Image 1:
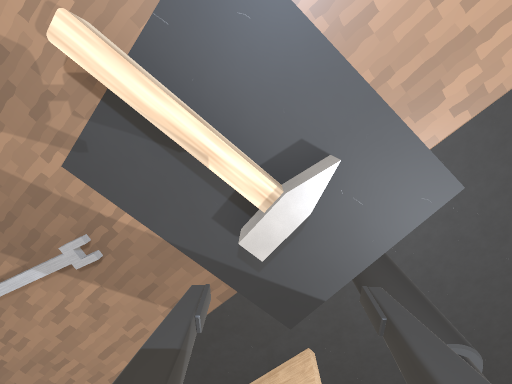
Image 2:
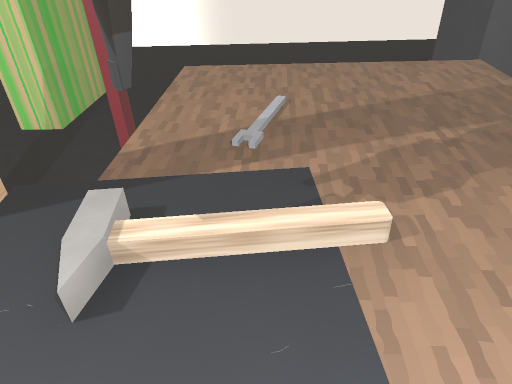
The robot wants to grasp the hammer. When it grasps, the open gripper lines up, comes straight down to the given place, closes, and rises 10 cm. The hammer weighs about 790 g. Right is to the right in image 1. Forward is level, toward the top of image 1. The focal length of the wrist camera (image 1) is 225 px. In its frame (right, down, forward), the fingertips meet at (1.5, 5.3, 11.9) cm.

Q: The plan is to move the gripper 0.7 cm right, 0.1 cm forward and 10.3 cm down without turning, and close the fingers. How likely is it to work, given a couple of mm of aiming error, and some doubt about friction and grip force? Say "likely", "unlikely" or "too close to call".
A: too close to call

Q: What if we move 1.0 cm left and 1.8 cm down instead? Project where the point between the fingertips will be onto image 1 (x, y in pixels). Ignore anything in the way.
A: (265, 270)

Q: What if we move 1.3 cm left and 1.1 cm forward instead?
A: (260, 274)

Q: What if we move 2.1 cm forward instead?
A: (286, 258)
